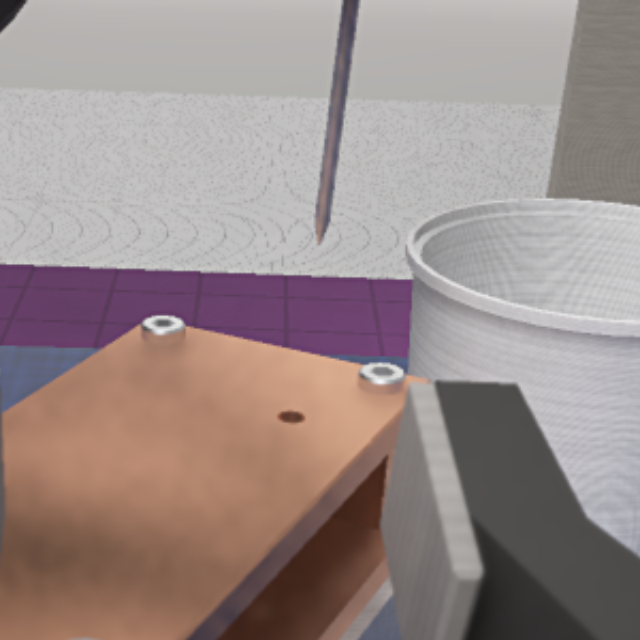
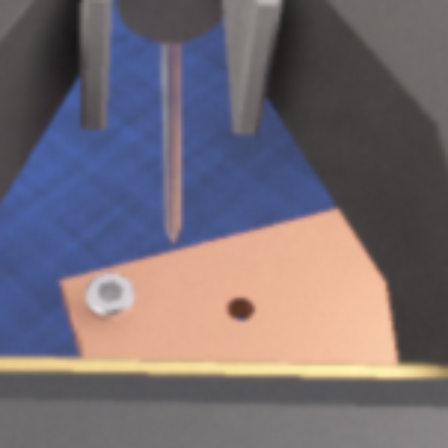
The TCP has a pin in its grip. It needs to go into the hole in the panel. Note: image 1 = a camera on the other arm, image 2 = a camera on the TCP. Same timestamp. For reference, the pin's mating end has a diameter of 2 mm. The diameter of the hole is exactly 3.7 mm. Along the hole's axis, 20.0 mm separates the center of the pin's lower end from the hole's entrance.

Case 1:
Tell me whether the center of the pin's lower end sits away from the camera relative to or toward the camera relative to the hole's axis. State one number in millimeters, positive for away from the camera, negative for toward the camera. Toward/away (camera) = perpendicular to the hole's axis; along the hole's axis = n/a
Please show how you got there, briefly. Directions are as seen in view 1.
View 1: leading end at [319, 244], hole at [291, 417]
View 2: leading end at [173, 241], hole at [240, 309]
Let g be the gap along the axis, d the offset away from view 1's camera, and s the offset to the right in view 1
s ≈ 1.9 mm
In view 1 it looks 22.1 mm out along the axis: 0.9 g + 0.43 d = 22.1
In view 2 it looks 7.2 mm out along the axis: 0.57 g - 0.57 d + 0.58 s = 7.2
Solving: g = 20.1 mm, d = 9.4 mm
=> +9.4
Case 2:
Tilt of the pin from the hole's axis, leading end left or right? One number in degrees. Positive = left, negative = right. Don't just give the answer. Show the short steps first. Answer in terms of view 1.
Leading end at [319, 244]
20 mm back along its center line: [340, 85]
If it were straight, that would be at [331, 82]
The difference has a component of 8.8 px right
At about 8.36 px/mm, that's 8.8 / 8.36 = 1.1 mm
Its back end leans asin(1.1 / 20) = 3° that way, so its leading end points left
=> +3
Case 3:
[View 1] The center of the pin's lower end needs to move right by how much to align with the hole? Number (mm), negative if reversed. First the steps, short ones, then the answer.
Leading end at [319, 244], hole at [291, 417]
Gap along the axis ≈ 20.0 mm
Pushed straight in, it lands at [308, 388]
Its miss has a component of 14.6 px right
Scale that way ≈ 7.53 px/mm
Offset = 14.6 / 7.53 = 1.9 mm
=> -1.9
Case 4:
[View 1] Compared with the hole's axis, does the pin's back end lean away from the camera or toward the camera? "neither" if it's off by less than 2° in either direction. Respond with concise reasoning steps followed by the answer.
Leading end at [319, 244]
20 mm back along its center line: [340, 85]
If it were straight, that would be at [331, 82]
The difference has a component of 1.8 px toward the camera
At about 1.84 px/mm, that's 1.8 / 1.84 = 1.0 mm
Its back end leans asin(1.0 / 20) = 3° that way, so its leading end points away from the camera
=> toward
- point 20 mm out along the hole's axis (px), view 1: [301, 268]
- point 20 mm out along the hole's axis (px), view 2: [244, 210]
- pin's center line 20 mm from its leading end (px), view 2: [171, 115]
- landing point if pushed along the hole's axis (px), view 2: [174, 339]
